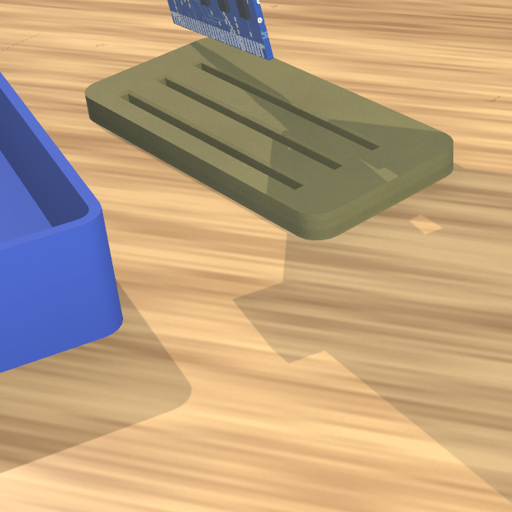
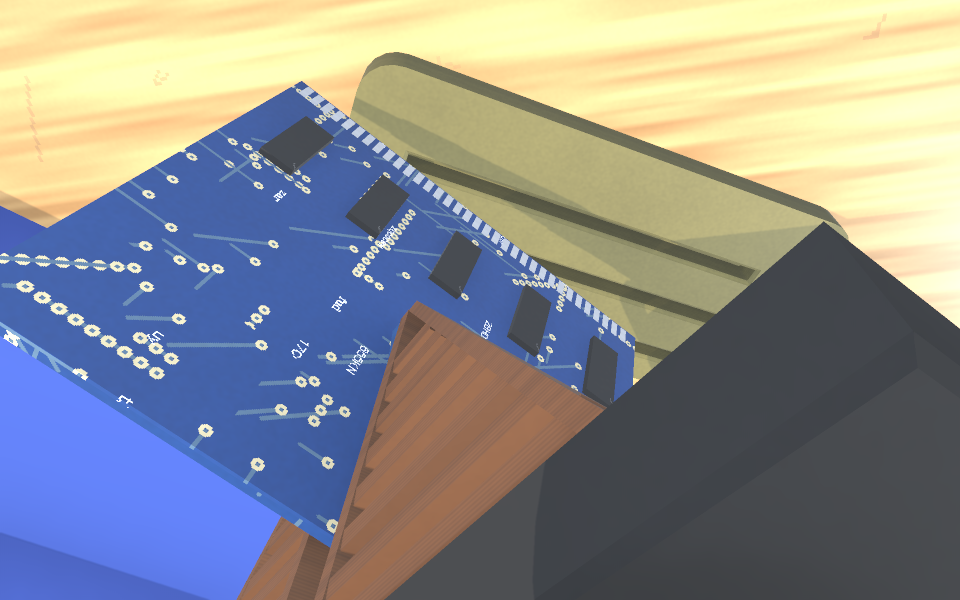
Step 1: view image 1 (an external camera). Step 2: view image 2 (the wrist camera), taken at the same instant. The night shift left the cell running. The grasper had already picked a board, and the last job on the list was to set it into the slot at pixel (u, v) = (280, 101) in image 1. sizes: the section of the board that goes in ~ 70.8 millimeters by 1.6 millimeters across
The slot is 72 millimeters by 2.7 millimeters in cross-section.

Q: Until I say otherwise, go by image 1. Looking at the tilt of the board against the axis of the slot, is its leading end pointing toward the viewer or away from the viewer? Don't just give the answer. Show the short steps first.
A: If it were straight, the board would be seen about 66° from end-on
It's seen about 77° from end-on
Its rear end leans 77 - 66 = 11° away from the viewer, so its leading end points toward the viewer
So: toward

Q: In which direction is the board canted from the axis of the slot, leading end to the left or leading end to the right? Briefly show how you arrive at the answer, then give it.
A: Leading end at [219, 39]
10 mm back along its center line: [209, 3]
If it were straight, that would be at [215, 4]
The difference has a component of 5.6 px to the left
At about 3.84 px/mm, that's 5.6 / 3.84 = 1.5 mm
Its rear end leans asin(1.5 / 10) = 9° that way, so its leading end points to the right
So: right

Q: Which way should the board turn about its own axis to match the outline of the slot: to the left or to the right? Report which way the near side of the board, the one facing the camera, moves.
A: right

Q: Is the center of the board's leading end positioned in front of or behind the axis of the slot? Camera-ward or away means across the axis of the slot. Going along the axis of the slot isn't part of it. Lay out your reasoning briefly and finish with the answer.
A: Image 1: leading end at [219, 39], slot at [280, 101]
Image 2: leading end at [474, 218], slot at [589, 222]
Let g be the gap along the axis, d the offset away from image 1's camera, and s the offset to the right in image 1
s ≈ -14.2 mm
In image 1 it looks 17.5 mm out along the axis: 0.89 g + 0.45 d + 0.01 s = 17.5
In image 2 it looks -5.8 mm out along the axis: 0.52 g - 0.82 d - 0.22 s = -5.8
Solving: g = 10.8 mm, d = 17.8 mm
So: behind

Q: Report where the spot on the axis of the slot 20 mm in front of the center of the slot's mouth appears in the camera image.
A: [274, 29]

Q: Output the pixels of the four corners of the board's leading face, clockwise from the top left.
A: [175, 24], [180, 22], [271, 57], [265, 59]

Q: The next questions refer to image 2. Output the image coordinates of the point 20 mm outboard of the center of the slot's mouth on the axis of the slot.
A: [605, 284]

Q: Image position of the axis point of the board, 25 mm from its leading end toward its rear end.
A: [433, 294]

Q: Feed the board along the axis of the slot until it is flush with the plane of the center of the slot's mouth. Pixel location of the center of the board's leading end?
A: [474, 188]

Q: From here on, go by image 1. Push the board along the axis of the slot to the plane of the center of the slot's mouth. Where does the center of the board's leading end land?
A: [224, 77]
